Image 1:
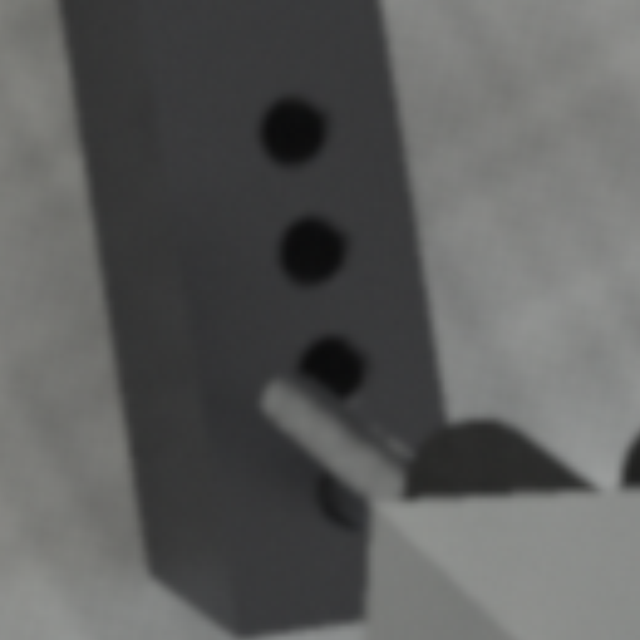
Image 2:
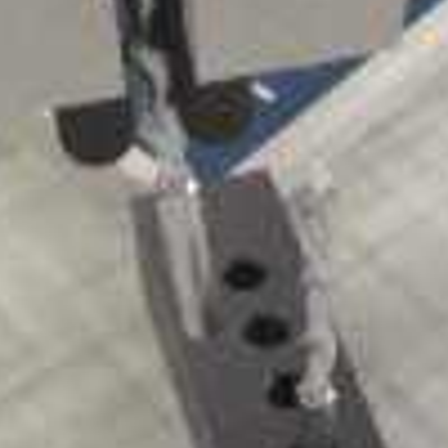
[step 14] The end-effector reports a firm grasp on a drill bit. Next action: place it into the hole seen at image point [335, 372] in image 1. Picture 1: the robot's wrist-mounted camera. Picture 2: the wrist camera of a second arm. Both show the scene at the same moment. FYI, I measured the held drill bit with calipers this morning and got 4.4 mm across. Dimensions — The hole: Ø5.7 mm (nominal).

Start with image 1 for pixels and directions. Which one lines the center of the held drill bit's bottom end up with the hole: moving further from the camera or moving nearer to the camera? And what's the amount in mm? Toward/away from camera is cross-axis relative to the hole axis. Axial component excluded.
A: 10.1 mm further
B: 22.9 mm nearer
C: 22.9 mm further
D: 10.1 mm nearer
A
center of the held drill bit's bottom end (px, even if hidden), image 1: (290, 399)
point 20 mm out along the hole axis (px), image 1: (464, 416)
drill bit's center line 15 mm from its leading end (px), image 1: (372, 464)
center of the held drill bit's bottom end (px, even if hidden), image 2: (203, 326)
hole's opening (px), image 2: (289, 389)
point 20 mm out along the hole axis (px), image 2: (289, 289)
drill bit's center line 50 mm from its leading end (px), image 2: (146, 47)
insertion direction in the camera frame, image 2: [0.02, 0.57, 0.82]
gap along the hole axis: 14.7 mm
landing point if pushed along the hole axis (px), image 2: (209, 397)
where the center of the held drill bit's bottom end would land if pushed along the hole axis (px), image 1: (212, 369)
